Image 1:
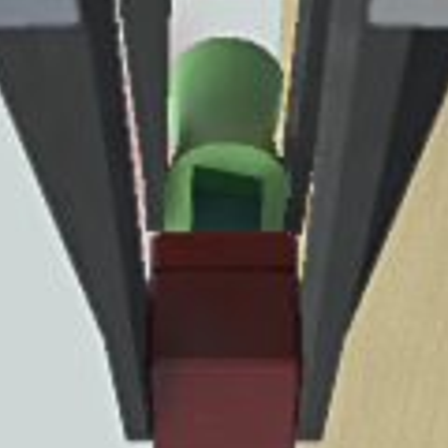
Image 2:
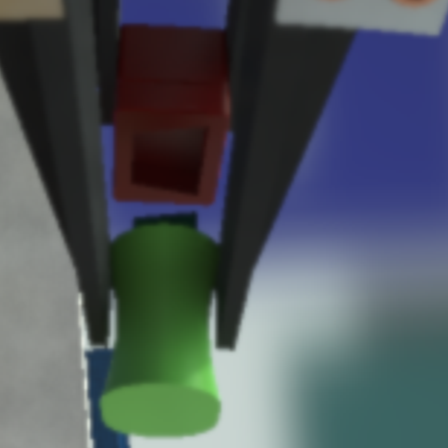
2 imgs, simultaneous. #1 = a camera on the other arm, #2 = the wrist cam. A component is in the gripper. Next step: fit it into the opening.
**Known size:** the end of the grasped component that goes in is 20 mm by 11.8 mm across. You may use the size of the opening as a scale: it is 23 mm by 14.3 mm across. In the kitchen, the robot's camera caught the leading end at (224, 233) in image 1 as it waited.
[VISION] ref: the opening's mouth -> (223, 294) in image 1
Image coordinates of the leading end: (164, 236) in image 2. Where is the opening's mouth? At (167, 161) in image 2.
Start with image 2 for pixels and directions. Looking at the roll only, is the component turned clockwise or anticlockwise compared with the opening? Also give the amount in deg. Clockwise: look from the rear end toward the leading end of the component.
3 deg anticlockwise
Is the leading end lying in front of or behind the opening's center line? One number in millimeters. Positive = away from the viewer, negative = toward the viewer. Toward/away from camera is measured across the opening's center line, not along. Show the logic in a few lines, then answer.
Image 2: leading end at (164, 236), opening at (167, 161)
Image 1: leading end at (224, 233), opening at (223, 294)
Let g be the gap along the axis, d the offset away from image 2's camera, and s the offset to the right in image 2
s ≈ -0.3 mm
In image 2 it looks 14.4 mm out along the axis: 0.79 g + 0.61 d = 14.4
In image 1 it looks 10.2 mm out along the axis: 0.78 g - 0.63 d + 0.03 s = 10.2
Solving: g = 15.7 mm, d = 3.3 mm
Answer: 3.3
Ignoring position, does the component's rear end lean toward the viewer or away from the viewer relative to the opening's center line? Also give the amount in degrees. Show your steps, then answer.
Leading end at (164, 236)
30 mm back along its center line: (161, 382)
If it were straight, that would be at (162, 378)
The difference has a component of 4.1 px away from the viewer
At about 2.31 px/mm, that's 4.1 / 2.31 = 1.8 mm
Its rear end leans asin(1.8 / 30) = 3° that way, so its leading end points toward the viewer
Answer: 3 deg away
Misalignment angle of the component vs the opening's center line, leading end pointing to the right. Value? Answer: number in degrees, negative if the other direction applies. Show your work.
Leading end at (164, 236)
30 mm back along its center line: (161, 382)
If it were straight, that would be at (162, 378)
The difference has a component of 0.7 px to the left
At about 5.57 px/mm, that's 0.7 / 5.57 = 0.1 mm
Its rear end leans asin(0.1 / 30) = 0° that way
Answer: 0
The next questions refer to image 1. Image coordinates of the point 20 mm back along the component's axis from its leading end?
(224, 155)
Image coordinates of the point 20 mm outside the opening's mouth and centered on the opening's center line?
(223, 201)
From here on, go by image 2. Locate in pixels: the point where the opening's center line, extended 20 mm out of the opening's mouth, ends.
(166, 245)
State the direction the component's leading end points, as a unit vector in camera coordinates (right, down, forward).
[0.02, -0.95, 0.30]
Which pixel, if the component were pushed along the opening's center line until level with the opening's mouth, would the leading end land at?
(165, 170)
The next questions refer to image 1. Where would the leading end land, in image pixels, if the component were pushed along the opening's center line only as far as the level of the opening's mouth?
(224, 307)
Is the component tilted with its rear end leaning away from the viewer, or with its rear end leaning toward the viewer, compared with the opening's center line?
away
